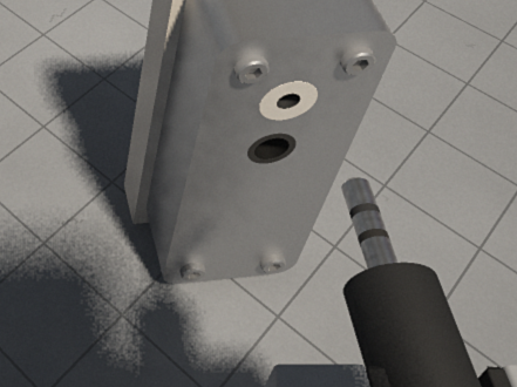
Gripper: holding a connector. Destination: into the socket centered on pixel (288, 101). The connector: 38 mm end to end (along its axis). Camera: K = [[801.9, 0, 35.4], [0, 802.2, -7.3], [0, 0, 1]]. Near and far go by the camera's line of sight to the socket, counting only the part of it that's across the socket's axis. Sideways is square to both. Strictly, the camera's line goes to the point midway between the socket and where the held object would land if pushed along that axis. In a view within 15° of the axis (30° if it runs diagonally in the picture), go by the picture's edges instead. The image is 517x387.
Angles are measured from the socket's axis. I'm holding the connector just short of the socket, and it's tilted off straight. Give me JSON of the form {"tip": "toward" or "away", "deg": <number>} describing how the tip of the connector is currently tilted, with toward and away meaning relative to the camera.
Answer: {"tip": "away", "deg": 3}
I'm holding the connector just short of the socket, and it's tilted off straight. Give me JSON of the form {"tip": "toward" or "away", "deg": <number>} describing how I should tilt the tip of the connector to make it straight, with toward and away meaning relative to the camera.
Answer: {"tip": "toward", "deg": 3}
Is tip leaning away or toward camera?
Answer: away
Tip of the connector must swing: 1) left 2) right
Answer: 1
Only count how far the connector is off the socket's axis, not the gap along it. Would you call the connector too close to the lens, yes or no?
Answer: Yes
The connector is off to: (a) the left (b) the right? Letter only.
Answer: b
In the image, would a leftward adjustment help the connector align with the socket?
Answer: Yes
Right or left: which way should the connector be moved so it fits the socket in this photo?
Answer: left
